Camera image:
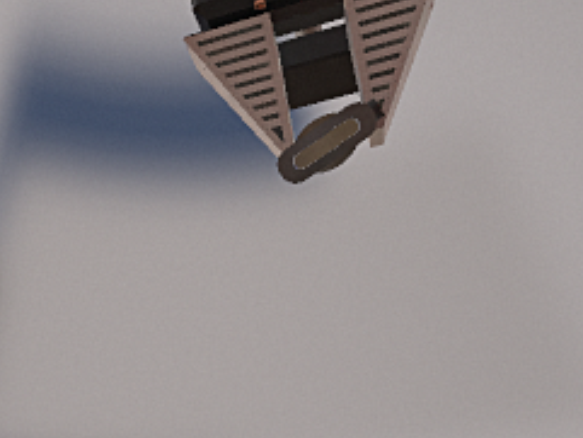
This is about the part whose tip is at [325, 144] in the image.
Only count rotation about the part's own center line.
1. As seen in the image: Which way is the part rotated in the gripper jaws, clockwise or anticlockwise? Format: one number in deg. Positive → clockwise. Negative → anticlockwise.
-21

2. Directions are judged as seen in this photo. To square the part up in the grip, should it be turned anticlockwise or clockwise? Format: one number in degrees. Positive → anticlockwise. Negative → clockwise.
-21

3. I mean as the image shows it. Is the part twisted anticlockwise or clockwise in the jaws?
Anticlockwise
